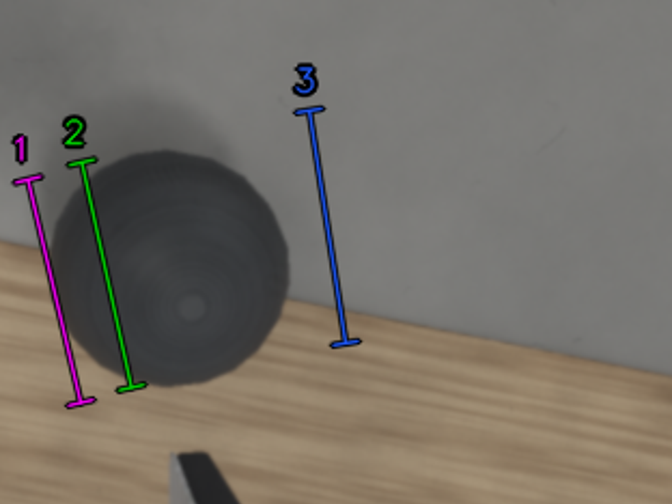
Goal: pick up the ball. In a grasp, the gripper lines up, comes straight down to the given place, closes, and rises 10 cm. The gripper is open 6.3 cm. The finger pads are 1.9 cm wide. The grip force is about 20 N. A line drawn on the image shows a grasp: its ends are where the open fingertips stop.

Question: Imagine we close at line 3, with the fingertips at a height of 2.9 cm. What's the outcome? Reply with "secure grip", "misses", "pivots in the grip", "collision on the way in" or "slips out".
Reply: misses
